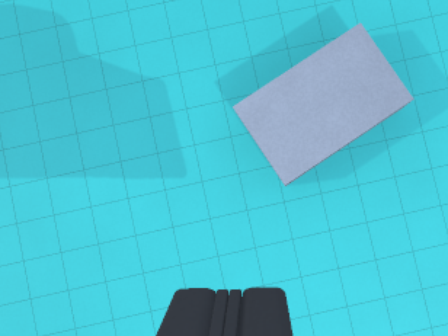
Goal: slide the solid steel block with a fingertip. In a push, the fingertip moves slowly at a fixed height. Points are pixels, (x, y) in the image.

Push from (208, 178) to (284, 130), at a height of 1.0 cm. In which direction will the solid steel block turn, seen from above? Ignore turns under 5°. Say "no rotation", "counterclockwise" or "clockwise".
no rotation
